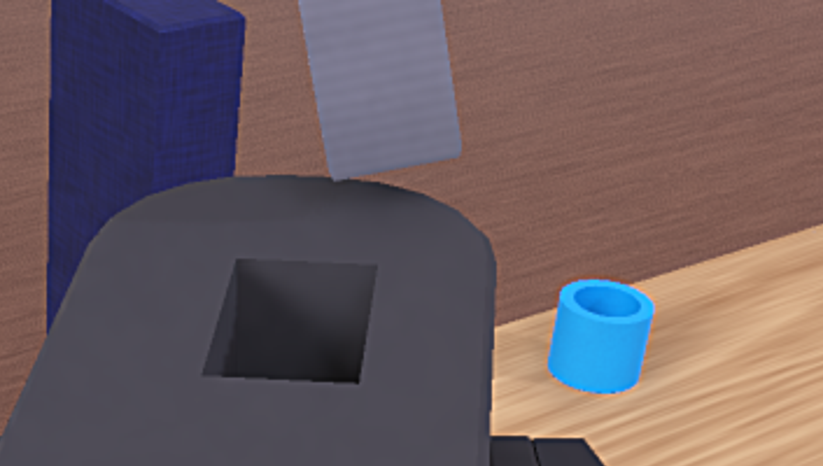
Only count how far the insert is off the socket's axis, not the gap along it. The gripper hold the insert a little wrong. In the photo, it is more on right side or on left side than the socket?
Right side
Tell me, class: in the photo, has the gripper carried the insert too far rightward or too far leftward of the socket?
It has carried it too far rightward.
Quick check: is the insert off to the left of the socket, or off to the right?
It's off to the right.
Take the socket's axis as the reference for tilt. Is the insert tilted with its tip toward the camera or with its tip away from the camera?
It's tilted 9.9° with its tip toward the camera.
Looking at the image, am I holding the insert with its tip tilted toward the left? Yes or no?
No
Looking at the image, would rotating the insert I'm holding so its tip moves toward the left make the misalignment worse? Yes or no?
No
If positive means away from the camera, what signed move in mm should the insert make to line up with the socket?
-15 mm
